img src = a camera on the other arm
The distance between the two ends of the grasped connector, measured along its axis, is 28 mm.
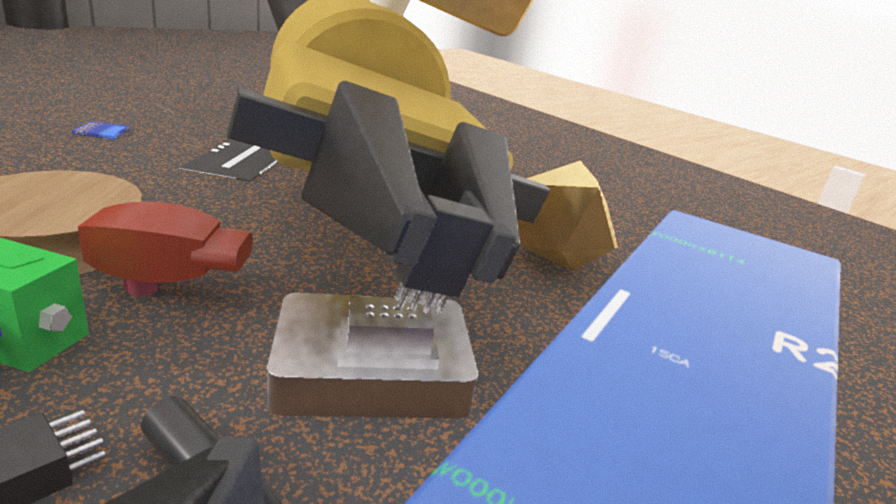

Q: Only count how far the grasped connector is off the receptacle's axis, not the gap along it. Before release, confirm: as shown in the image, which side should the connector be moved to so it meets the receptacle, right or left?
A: Left
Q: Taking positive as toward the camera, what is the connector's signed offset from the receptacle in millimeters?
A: -1.1 mm
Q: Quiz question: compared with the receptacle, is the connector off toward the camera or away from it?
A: Away from it
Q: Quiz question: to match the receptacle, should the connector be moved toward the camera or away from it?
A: Toward it
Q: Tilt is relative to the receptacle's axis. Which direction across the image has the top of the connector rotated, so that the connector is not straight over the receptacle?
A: Right
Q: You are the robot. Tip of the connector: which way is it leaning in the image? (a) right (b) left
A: b
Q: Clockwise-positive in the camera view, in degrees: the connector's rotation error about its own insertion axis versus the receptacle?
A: -12°
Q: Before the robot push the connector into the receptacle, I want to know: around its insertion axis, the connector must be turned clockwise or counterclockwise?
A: Clockwise
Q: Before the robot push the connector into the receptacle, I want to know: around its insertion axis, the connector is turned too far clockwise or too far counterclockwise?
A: Too far counterclockwise
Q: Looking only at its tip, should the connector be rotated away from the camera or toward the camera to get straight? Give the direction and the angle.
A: Away from the camera, 2°
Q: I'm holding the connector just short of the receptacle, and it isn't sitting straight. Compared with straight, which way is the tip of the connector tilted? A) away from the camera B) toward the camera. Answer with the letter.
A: B
